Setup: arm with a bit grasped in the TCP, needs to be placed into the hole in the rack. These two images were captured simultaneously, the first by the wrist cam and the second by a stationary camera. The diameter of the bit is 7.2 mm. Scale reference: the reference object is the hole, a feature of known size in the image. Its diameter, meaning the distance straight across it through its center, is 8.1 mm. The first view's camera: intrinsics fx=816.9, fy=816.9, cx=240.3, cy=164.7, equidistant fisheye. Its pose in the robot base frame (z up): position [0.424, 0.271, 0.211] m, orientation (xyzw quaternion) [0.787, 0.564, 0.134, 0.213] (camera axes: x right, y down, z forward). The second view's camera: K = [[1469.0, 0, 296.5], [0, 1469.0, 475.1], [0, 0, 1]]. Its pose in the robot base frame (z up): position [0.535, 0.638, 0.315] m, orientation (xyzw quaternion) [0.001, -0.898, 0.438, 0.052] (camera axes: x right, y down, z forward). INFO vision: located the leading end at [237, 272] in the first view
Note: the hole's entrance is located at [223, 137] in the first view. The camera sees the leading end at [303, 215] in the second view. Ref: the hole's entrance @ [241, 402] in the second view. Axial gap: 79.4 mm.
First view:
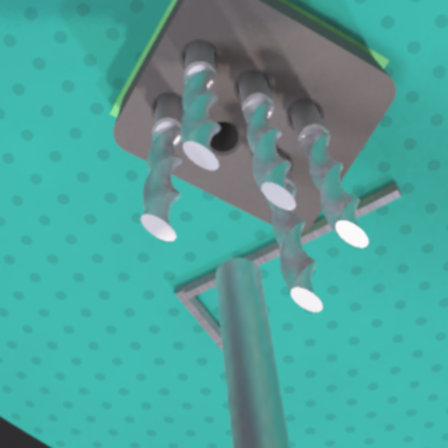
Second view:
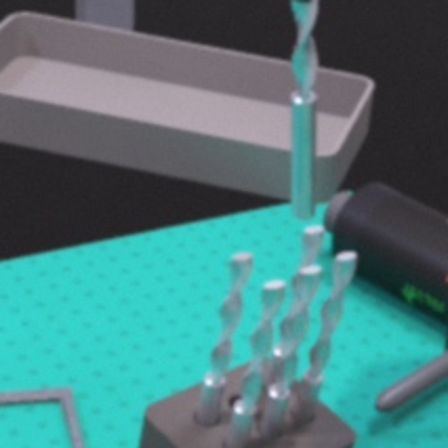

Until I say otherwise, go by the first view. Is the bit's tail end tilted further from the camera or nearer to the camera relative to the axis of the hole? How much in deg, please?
11 degrees further
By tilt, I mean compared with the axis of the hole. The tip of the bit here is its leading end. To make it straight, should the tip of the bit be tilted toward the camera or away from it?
The tip should be tilted 11° away from the camera.
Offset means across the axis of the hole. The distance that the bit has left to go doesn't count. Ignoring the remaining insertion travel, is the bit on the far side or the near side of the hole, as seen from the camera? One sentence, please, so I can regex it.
It is on the near side.
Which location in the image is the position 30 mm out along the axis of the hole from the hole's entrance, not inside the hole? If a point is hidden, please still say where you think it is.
[227, 184]
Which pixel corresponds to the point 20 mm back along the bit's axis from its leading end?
[250, 363]
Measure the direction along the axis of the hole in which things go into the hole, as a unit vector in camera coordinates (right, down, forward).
[-0.05, -0.36, 0.93]
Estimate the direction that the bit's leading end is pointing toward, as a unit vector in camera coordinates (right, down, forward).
[-0.09, -0.54, 0.84]
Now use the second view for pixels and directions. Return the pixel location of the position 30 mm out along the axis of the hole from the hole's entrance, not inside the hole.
[257, 334]
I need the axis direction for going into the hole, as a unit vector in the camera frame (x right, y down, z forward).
[-0.20, 0.70, 0.69]
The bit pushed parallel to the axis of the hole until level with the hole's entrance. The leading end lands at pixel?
[255, 407]
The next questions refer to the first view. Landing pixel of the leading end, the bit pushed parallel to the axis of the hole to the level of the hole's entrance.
[222, 117]
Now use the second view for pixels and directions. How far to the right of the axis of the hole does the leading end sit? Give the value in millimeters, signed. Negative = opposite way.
+5.3
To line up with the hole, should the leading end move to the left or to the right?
Left
